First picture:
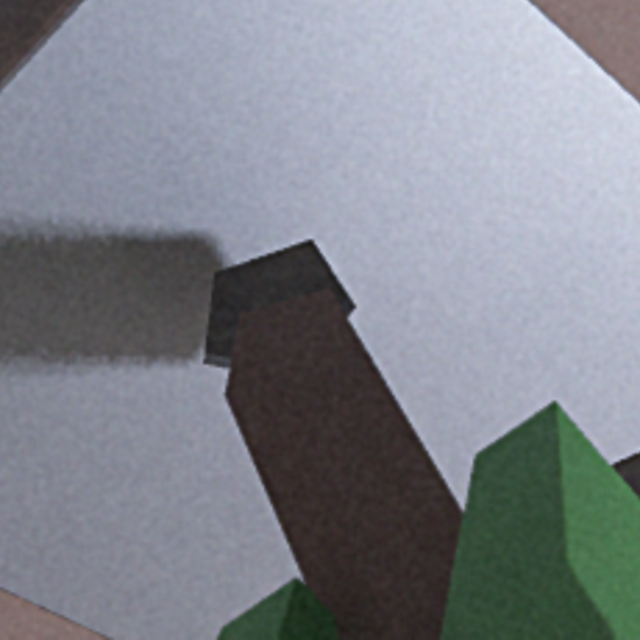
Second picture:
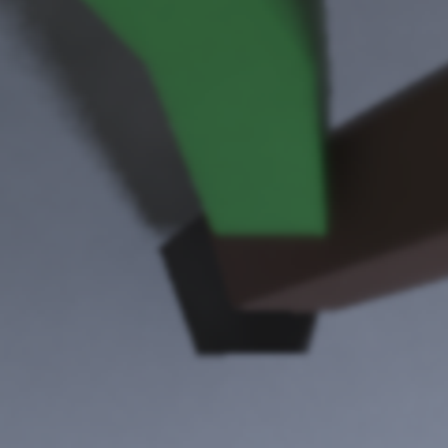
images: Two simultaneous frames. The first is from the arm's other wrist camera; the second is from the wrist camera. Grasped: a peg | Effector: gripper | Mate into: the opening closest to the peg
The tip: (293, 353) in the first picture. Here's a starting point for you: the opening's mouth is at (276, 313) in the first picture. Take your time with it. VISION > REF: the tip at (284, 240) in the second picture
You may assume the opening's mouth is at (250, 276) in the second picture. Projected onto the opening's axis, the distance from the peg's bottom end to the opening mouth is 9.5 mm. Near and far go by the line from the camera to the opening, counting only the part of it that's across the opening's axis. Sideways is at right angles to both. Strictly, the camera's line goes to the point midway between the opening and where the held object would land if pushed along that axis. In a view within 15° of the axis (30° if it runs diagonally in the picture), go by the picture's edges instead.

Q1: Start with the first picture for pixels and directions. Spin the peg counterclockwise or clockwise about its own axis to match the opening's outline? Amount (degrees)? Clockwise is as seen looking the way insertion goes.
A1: Counterclockwise, 3°
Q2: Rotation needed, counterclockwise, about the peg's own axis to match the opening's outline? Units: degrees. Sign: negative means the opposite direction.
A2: 3
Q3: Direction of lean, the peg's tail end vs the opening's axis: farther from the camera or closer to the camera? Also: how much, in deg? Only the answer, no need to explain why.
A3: Farther, 1°
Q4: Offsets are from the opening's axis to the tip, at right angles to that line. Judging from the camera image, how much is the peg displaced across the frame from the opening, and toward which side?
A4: 0.6 mm toward the left
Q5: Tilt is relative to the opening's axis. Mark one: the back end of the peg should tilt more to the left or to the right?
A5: right
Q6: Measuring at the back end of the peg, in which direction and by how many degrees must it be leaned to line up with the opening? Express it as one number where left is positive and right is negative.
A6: -2°
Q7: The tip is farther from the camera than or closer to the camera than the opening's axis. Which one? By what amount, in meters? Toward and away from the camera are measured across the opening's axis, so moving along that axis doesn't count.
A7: Closer, 0.0017 m
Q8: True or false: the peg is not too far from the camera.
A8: True
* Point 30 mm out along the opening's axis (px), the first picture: (391, 494)
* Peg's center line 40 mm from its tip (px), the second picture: (445, 171)
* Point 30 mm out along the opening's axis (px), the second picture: (372, 235)
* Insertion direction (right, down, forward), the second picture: [-0.45, 0.07, 0.89]
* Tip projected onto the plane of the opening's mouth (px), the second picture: (249, 253)
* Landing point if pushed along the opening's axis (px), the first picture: (262, 303)
